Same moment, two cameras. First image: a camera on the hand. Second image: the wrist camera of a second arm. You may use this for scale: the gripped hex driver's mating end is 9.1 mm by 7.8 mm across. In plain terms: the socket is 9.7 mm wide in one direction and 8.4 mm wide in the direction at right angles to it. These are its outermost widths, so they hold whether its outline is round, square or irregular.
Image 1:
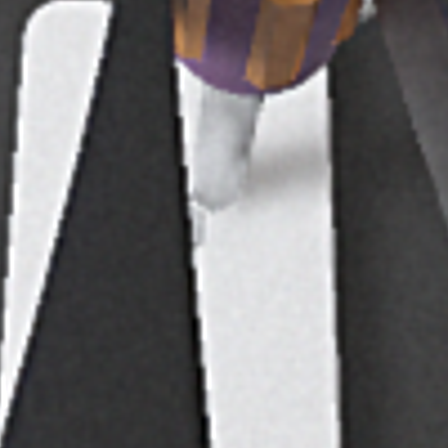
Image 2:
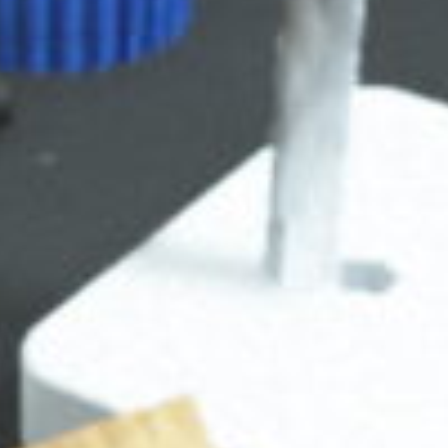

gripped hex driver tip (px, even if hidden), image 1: (213, 188)
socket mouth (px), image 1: (182, 226)
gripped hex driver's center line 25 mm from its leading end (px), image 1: (222, 145)
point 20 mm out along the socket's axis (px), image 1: (187, 193)
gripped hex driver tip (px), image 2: (299, 274)
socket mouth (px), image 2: (361, 273)
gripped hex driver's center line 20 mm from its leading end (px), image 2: (311, 128)
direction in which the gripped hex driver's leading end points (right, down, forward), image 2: [-0.03, 0.83, 0.55]
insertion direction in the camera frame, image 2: [-0.03, 0.83, 0.55]
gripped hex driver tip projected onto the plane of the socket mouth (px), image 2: (298, 282)
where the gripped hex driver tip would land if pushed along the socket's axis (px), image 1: (213, 190)
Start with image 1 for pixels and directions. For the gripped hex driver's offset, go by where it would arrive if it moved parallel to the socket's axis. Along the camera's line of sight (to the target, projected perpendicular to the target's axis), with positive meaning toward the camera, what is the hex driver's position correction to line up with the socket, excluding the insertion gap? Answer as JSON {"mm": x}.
{"mm": 7.1}
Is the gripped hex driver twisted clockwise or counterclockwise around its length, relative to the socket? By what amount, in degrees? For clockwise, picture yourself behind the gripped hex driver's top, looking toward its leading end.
2° counterclockwise
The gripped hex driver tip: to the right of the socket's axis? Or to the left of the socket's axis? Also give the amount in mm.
4.0 mm right
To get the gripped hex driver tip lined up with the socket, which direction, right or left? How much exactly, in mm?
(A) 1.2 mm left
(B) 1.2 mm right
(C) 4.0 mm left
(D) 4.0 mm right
C
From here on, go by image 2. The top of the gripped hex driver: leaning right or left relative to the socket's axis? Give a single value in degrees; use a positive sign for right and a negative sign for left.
0
